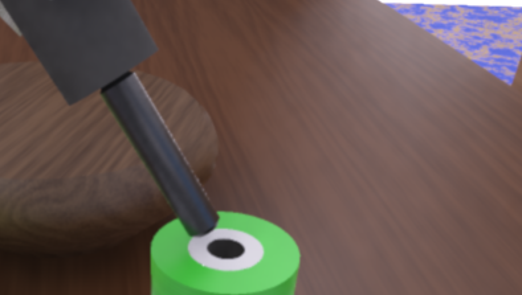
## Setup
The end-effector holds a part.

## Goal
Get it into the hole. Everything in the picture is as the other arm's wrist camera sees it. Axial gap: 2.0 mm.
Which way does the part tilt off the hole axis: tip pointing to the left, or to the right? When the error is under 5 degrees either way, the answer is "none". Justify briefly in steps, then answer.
Tip at (206, 230)
20 mm back along its center line: (101, 58)
If it were straight, that would be at (217, 36)
The difference has a component of 119.2 px to the left
At about 10.9 px/mm, that's 119.2 / 10.9 = 10.9 mm
Its tail end leans asin(10.9 / 20) = 33° that way, so its tip points to the right
Final answer: Right
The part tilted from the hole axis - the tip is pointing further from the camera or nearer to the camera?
Nearer
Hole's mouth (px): (225, 249)
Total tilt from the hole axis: 34 degrees
